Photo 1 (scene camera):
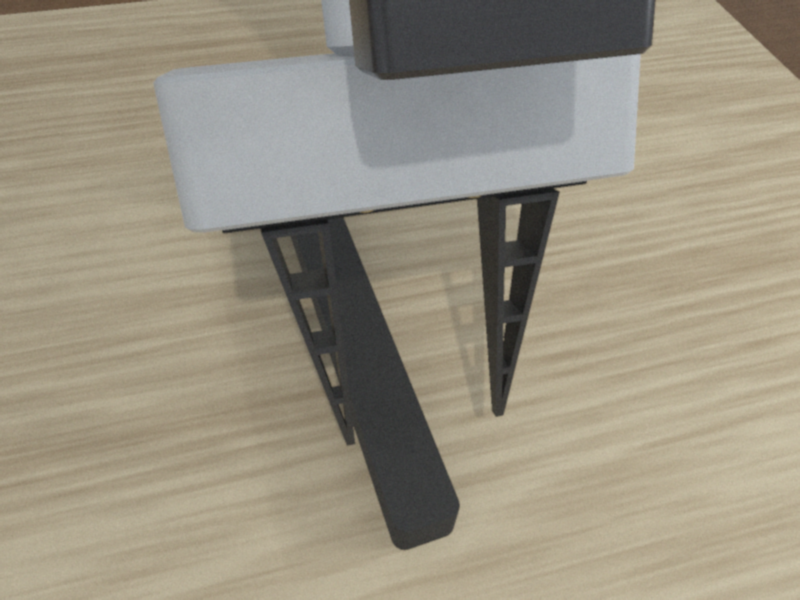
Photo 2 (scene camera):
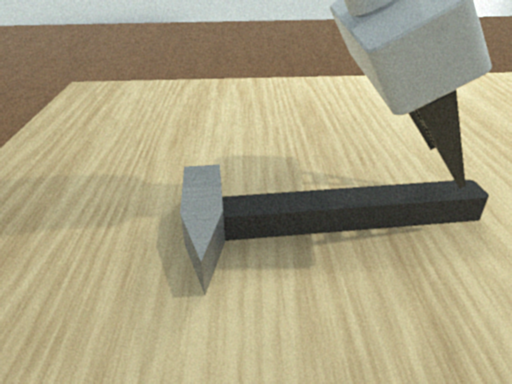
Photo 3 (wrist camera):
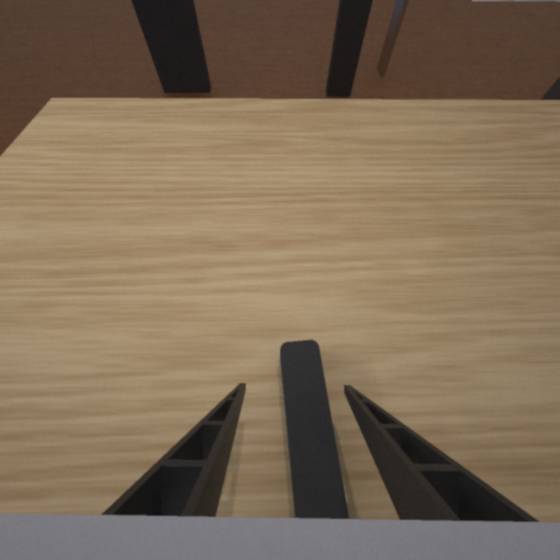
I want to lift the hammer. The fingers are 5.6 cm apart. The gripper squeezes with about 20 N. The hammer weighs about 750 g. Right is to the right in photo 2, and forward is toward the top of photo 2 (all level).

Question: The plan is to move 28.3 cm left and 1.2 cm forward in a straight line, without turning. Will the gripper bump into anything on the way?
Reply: No.
